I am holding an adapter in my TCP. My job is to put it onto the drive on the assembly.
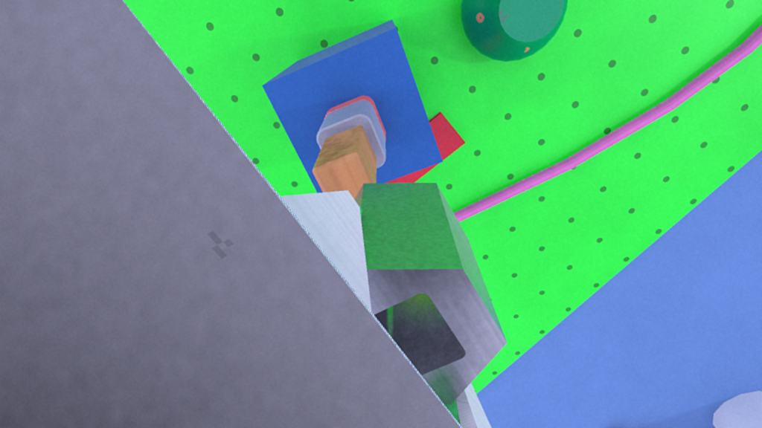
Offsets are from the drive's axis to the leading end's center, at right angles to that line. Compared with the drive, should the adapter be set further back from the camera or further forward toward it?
Further forward
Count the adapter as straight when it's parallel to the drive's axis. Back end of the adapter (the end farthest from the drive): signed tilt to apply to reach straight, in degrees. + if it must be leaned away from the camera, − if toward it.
2°
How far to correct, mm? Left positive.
13 mm
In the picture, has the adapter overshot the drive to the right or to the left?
It has overshot to the right.
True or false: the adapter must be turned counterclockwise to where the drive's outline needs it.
False
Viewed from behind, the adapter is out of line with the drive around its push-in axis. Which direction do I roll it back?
Clockwise
